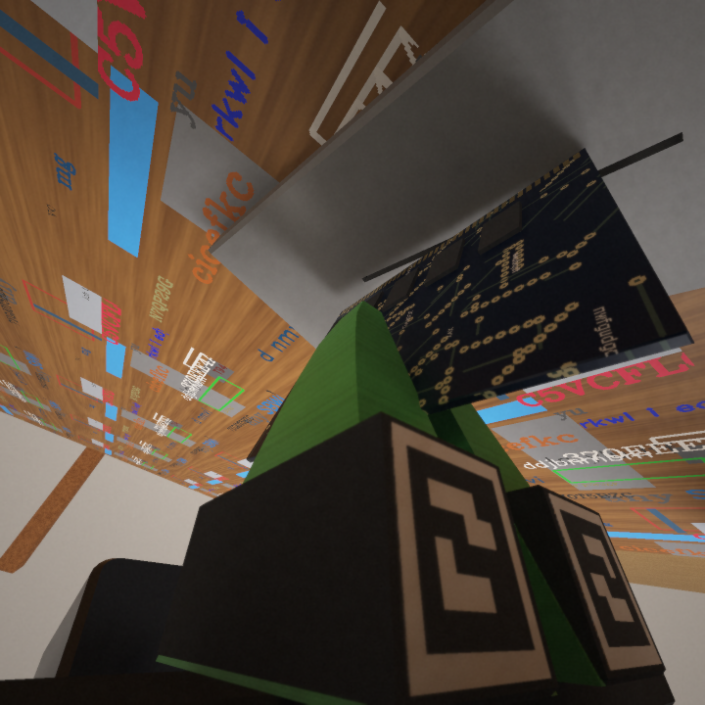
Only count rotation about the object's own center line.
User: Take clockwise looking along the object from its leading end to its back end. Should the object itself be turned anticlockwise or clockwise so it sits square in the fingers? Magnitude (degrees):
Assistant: 1° clockwise
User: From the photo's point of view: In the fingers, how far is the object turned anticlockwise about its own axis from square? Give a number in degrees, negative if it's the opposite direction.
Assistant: -1
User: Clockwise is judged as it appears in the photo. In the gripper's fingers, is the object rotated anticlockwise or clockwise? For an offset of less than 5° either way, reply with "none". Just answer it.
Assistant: none
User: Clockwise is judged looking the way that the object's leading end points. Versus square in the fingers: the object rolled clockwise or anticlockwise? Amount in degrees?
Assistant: 1° clockwise
